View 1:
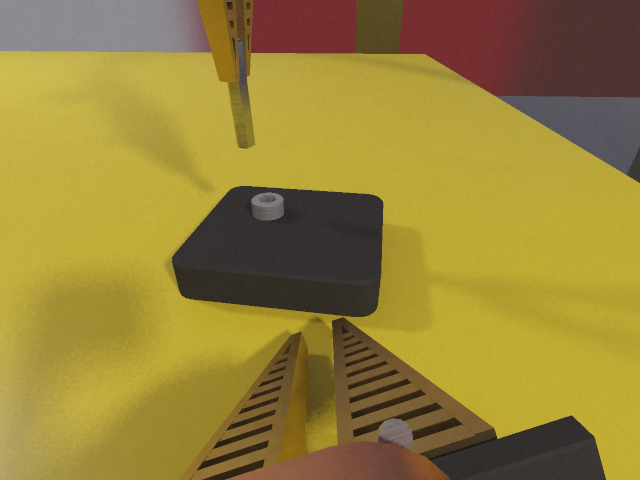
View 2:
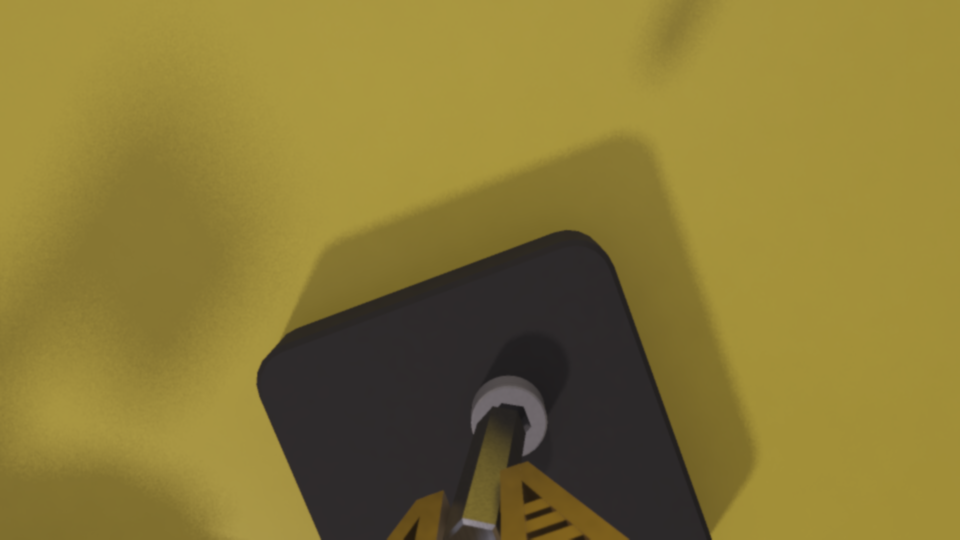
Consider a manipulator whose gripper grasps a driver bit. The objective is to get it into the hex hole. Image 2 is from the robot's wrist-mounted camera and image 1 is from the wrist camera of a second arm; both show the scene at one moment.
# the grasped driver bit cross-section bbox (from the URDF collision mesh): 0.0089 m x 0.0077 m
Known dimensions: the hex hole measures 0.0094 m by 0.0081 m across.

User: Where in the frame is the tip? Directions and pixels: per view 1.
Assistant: [246, 145]
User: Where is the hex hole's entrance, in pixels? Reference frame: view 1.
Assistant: [267, 198]
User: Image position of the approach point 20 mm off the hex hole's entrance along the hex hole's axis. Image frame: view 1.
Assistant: [264, 160]
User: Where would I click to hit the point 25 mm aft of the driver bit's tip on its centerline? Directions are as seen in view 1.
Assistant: [238, 90]
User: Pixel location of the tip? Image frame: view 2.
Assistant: [501, 427]
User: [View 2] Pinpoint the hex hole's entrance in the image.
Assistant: [509, 423]
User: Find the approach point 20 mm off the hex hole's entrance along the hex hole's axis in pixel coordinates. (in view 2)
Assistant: [512, 457]
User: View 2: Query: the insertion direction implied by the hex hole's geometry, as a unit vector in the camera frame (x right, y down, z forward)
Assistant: [0.00, -0.16, 0.99]
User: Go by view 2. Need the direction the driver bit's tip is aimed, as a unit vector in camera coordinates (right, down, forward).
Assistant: [0.11, -0.20, 0.97]
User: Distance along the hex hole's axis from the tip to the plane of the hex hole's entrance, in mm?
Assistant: 26.6 mm
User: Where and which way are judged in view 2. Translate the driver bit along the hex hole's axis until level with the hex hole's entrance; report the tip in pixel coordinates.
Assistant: [499, 385]
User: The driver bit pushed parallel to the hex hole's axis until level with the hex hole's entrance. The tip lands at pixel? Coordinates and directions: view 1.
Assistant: [251, 197]
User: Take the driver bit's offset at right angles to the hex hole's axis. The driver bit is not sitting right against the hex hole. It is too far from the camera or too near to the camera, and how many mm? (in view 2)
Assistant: Too near to the camera, by 8.4 mm.
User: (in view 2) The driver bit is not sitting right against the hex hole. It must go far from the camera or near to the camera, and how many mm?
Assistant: Far from the camera, by 8.4 mm.
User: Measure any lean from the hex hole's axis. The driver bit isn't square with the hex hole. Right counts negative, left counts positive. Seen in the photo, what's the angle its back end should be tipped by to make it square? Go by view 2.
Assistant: -6°
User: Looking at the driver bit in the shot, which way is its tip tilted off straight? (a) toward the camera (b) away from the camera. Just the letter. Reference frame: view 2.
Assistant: a
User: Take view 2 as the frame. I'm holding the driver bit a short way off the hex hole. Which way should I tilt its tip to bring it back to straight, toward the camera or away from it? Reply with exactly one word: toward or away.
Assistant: away
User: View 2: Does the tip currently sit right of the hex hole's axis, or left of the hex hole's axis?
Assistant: Left
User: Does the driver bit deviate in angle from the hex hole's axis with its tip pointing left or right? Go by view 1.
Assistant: Right
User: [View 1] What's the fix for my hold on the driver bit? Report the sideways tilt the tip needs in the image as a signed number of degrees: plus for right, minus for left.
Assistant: -2°
